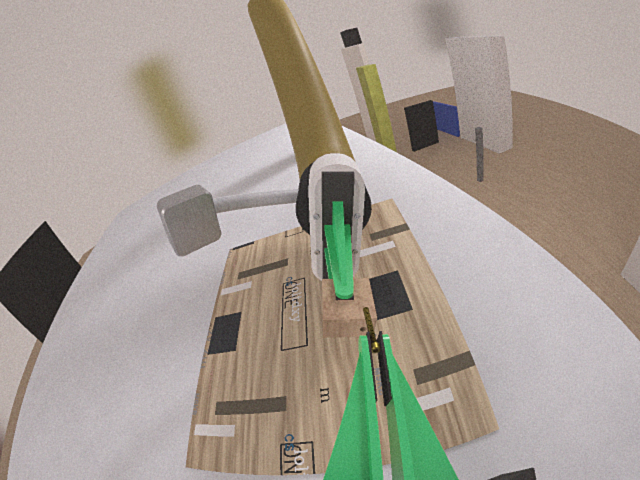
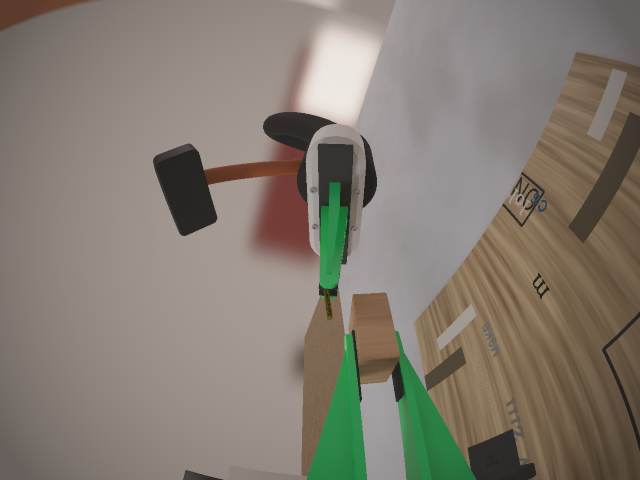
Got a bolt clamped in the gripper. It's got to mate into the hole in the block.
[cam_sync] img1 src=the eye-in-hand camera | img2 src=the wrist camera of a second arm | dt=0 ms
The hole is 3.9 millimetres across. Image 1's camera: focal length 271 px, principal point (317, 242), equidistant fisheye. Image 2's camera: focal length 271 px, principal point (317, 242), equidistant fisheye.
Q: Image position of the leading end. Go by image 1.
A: (365, 308)

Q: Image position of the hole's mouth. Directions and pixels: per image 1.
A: (363, 329)

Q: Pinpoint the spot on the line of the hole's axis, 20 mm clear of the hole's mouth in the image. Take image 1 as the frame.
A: (367, 360)

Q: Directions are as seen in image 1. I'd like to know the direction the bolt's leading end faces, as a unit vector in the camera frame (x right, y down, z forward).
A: [-0.04, -0.51, 0.86]

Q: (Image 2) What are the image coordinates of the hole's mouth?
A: (363, 317)

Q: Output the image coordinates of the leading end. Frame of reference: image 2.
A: (330, 318)

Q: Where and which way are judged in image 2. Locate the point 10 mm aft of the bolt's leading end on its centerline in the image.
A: (328, 303)

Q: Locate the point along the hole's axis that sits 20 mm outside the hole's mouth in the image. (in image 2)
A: (358, 287)

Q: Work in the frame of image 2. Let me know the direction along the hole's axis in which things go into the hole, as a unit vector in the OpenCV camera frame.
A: [0.02, 0.66, -0.75]

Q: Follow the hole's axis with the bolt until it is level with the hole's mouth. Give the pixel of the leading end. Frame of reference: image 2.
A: (330, 318)

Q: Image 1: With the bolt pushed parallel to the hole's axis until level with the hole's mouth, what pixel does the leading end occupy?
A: (365, 308)

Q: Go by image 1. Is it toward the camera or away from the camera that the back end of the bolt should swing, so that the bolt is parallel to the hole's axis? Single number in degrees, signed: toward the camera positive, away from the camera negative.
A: -3

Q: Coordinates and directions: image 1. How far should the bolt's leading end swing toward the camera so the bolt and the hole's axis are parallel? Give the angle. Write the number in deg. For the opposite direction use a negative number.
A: 3

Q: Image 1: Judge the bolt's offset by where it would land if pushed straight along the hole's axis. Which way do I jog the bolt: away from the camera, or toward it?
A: away

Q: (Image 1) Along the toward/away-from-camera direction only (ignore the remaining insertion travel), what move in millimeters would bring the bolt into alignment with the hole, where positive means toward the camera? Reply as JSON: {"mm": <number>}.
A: {"mm": -16.8}

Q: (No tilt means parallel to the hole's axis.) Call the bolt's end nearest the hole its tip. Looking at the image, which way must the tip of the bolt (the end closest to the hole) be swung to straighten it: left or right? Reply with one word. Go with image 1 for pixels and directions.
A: right

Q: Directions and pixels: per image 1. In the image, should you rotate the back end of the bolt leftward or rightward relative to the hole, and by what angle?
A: Leftward, 3°
